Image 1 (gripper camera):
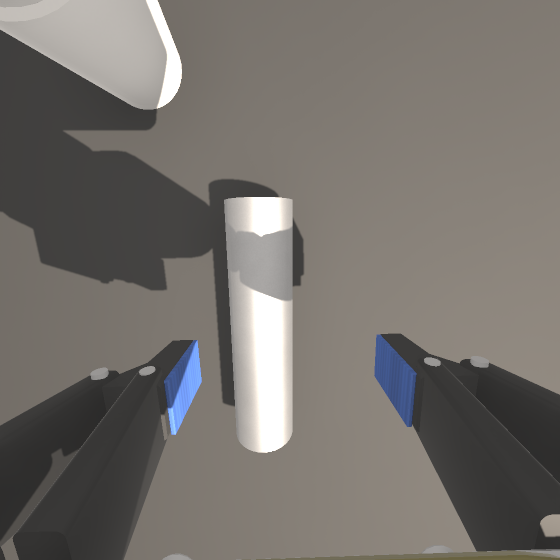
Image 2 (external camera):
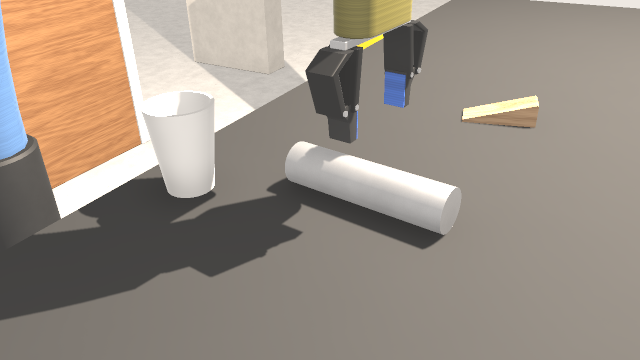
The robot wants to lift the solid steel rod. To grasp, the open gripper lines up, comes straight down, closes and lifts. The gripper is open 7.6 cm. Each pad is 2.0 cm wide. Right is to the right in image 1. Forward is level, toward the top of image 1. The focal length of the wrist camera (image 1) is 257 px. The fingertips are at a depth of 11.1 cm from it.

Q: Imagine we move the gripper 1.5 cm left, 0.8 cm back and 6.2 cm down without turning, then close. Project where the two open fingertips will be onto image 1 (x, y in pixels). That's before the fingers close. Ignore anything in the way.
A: (205, 324) and (317, 320)

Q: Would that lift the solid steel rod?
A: Yes

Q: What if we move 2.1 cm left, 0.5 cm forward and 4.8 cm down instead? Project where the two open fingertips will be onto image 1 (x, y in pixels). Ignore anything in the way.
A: (188, 312) and (312, 308)
